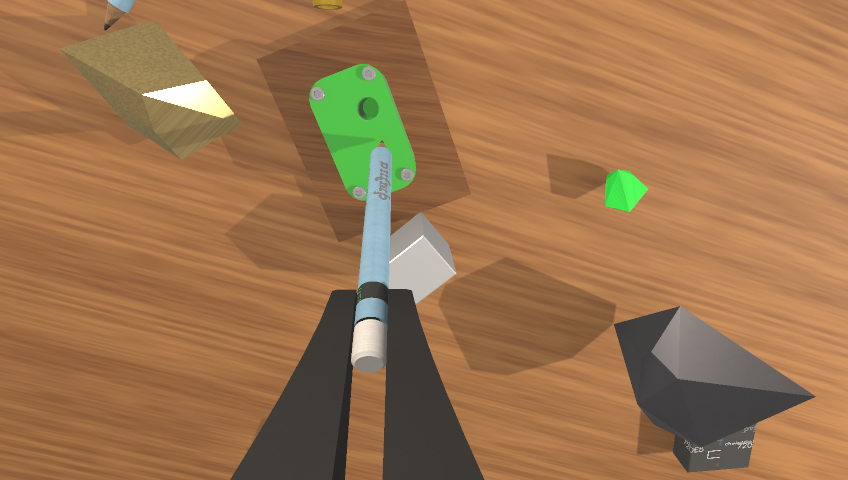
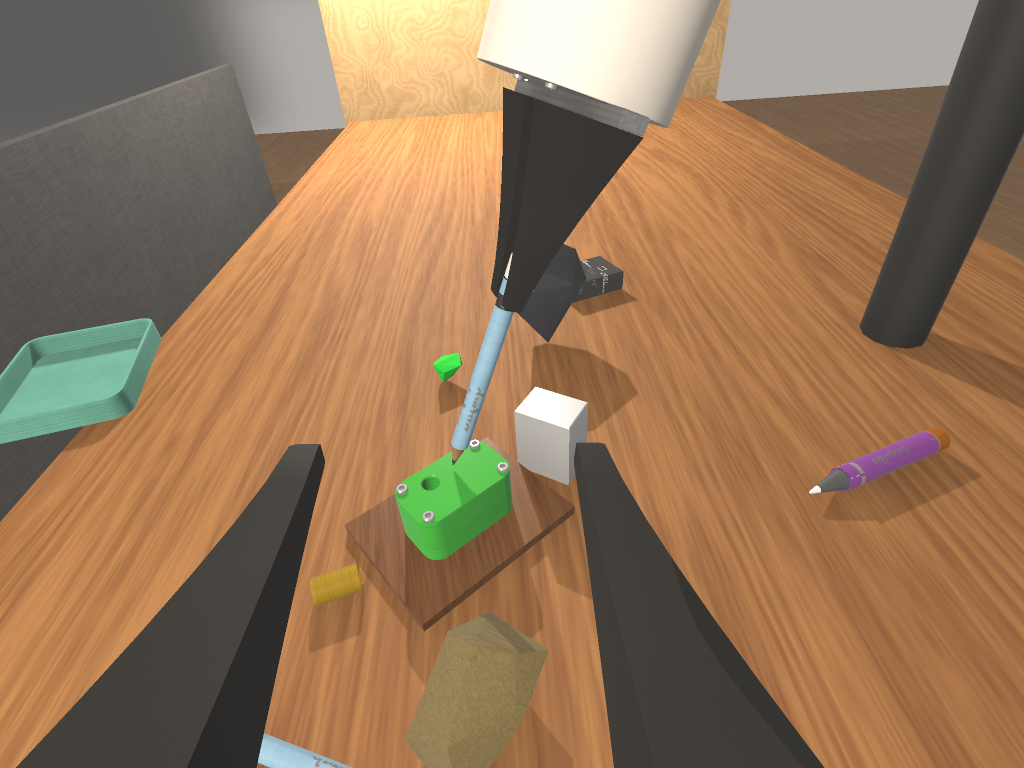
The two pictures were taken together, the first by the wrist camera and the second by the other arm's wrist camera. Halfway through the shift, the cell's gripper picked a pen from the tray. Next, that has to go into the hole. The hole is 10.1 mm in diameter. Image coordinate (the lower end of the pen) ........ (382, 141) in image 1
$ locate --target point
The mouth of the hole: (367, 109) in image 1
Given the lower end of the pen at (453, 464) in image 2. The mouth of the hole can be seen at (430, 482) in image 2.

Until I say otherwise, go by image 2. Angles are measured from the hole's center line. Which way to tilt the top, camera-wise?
Toward the camera.
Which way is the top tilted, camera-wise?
Away from the camera.
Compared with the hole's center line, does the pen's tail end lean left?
No
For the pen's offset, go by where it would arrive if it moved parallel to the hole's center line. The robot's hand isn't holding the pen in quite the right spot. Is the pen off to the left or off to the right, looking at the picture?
It's off to the right.
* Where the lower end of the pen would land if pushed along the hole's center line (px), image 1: (382, 140)
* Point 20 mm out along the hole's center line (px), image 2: (425, 456)
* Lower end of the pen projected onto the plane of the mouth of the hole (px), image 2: (453, 466)
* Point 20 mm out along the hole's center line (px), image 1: (363, 110)
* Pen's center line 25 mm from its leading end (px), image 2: (464, 428)
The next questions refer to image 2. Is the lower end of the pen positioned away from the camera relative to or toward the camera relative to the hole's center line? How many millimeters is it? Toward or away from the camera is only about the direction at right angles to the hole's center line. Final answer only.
8.1 mm away
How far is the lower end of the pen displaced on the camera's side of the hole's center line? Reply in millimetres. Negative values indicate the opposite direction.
-8.1
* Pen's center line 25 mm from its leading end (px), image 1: (380, 169)
